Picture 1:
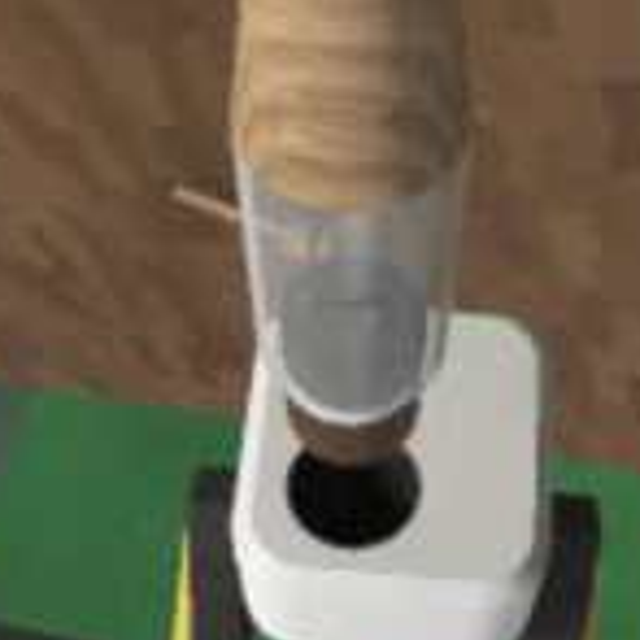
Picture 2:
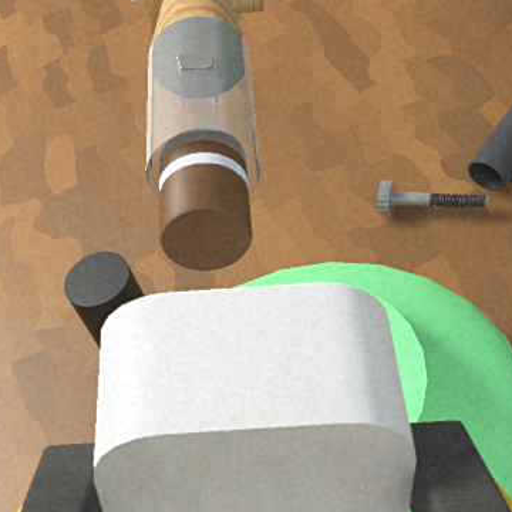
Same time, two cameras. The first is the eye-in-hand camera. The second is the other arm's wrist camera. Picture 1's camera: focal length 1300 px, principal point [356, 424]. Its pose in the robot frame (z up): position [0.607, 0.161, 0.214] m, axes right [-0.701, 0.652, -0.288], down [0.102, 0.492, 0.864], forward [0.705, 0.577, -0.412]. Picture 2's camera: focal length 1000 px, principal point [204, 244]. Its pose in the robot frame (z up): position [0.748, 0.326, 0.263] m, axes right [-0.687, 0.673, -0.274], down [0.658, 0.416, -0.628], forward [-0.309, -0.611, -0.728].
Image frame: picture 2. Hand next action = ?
It's lined up and straight, so push it straight in.

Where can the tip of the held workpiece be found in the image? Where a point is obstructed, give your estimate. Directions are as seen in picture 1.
[353, 408]

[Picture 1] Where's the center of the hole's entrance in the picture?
[353, 486]

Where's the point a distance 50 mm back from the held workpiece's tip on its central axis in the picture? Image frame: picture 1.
[351, 60]

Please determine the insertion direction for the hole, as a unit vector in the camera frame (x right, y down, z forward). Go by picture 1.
[0.00, 0.47, 0.88]

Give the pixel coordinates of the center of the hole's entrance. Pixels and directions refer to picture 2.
[209, 342]

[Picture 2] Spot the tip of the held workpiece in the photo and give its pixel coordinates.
[205, 240]

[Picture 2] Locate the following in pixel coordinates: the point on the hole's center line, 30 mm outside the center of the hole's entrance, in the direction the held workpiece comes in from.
[203, 188]

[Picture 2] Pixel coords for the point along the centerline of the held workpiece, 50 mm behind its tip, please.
[198, 41]

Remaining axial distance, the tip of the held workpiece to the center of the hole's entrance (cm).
1.88 cm

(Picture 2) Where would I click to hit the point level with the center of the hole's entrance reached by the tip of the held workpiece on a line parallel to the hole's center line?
[209, 342]

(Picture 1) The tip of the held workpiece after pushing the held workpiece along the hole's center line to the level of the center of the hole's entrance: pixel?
[353, 486]

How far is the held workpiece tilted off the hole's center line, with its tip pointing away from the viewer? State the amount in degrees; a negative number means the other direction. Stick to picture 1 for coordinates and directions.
0
